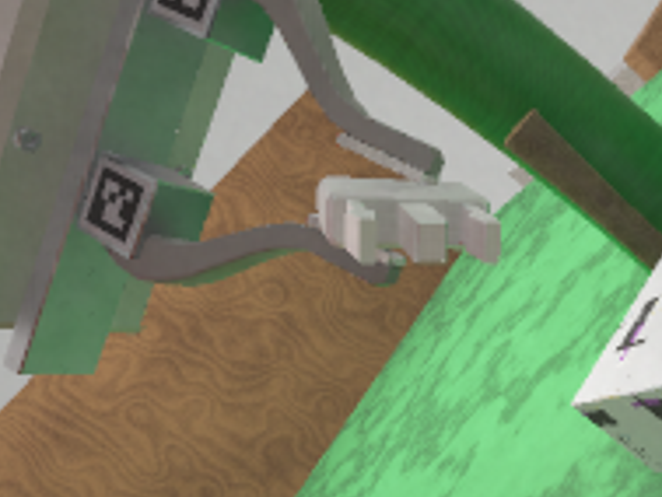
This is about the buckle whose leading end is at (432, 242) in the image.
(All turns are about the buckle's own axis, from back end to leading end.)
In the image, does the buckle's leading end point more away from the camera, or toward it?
Toward
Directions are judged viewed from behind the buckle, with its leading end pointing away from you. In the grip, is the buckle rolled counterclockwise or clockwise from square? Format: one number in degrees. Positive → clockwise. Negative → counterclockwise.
20.5
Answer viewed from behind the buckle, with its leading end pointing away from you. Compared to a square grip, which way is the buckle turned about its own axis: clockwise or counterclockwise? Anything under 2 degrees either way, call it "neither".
Clockwise
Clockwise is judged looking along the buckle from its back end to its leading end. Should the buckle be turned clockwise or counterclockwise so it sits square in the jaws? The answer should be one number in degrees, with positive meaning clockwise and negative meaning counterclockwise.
-20.5
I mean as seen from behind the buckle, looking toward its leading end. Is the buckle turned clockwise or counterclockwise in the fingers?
Clockwise
